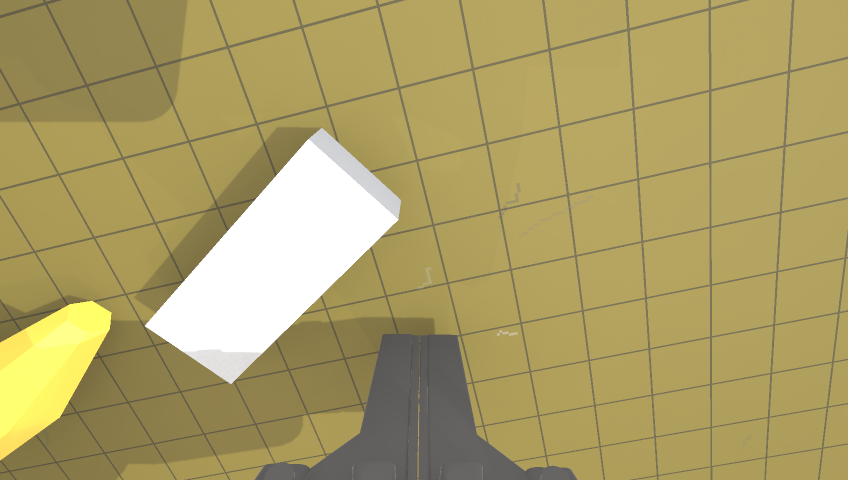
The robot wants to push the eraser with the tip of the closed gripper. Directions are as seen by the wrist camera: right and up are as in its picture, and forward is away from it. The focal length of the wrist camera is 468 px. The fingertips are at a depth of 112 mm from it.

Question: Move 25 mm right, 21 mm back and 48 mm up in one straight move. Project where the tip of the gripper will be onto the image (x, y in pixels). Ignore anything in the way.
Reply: (547, 142)

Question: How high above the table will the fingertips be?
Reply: 6 mm

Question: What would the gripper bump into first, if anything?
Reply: Nothing
